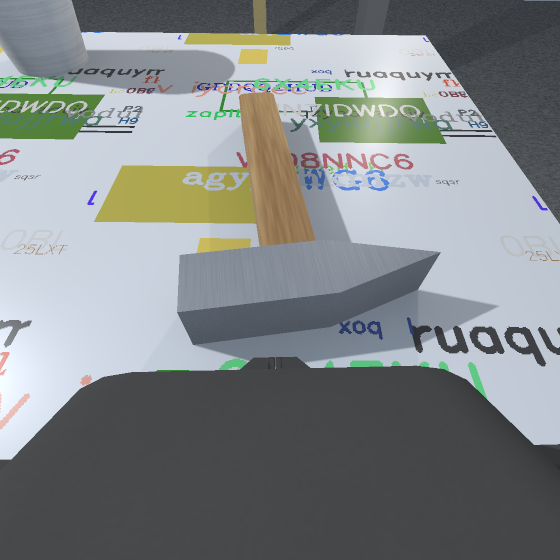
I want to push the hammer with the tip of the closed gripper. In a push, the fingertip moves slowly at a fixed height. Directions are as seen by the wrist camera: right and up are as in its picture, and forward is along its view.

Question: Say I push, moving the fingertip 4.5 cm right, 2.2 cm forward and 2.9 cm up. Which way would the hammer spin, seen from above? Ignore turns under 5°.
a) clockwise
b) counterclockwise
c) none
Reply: b

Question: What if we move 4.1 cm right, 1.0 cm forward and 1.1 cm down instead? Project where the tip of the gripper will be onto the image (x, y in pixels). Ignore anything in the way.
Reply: [382, 387]
